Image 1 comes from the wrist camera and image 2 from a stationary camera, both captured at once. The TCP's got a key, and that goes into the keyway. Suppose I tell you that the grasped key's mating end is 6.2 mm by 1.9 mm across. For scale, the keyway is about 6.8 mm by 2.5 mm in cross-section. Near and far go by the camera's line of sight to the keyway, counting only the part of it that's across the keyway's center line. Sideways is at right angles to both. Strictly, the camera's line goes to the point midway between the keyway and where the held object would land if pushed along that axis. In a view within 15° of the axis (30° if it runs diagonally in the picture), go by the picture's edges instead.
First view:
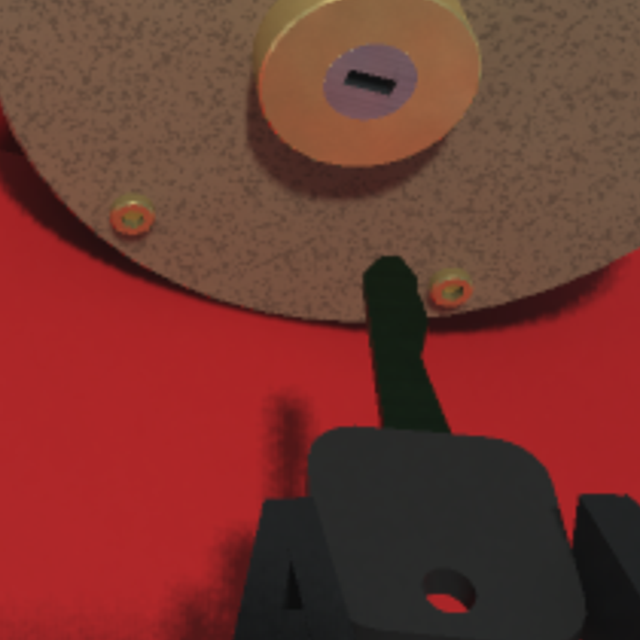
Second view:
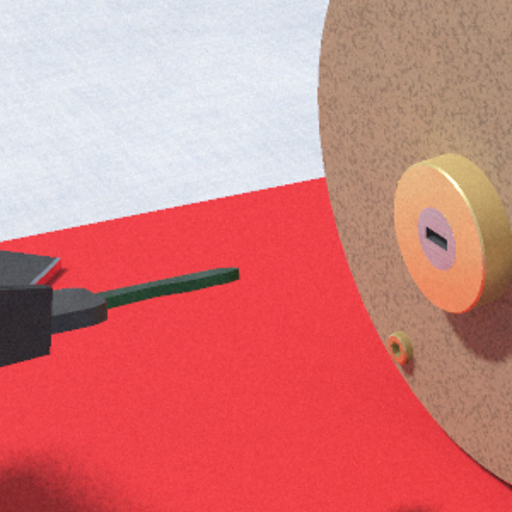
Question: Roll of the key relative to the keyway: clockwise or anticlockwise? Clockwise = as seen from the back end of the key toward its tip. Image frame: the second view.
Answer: Anticlockwise
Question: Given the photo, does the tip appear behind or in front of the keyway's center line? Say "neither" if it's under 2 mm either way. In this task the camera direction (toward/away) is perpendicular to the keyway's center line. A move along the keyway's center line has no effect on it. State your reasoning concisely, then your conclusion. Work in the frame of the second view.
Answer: The second view: tip at (237, 273), keyway at (436, 238)
The first view: tip at (390, 263), keyway at (370, 82)
Let g be the gap along the axis, d the offset away from the second view's camera, and s the offset downward in the second view
s ≈ -6.0 mm
In the second view it looks 34.8 mm out along the axis: 0.85 g + 0.52 d + 0.01 s = 34.8
In the first view it looks -4.1 mm across the axis (right is positive): -0.99 d - 0.11 s = -4.1
Solving: g = 38.1 mm, d = 4.8 mm
Answer: Behind
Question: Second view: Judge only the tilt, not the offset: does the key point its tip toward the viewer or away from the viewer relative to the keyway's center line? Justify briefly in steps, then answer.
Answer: If it were straight, the key would be seen about 65° from end-on
It's seen about 71° from end-on
Its back end leans 71 - 65 = 6° away from the viewer, so its tip points toward the viewer
Answer: Toward
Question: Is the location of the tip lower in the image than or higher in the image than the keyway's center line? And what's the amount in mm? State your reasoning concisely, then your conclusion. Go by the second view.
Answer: Tip at (237, 273), keyway at (436, 238)
Gap along the axis ≈ 37.9 mm
Pushed straight in, it lands at (414, 212)
Its miss has a component of 31.9 px toward the top of the picture
Scale that way ≈ 5.34 px/mm
Offset = 31.9 / 5.34 = 6.0 mm
Answer: Higher, 6.0 mm
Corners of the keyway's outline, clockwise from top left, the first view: (350, 69), (397, 81), (389, 95), (342, 83)
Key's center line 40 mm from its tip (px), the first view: (444, 592)
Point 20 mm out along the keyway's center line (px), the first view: (404, 183)
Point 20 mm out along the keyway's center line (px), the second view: (346, 271)
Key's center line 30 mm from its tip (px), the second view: (65, 309)
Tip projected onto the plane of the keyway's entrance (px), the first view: (326, 54)
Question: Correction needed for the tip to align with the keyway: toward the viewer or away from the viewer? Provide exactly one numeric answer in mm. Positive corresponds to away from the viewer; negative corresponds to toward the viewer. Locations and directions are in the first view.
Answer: 6.4
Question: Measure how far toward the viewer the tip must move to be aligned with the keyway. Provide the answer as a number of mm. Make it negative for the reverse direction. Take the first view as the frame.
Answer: -6.4
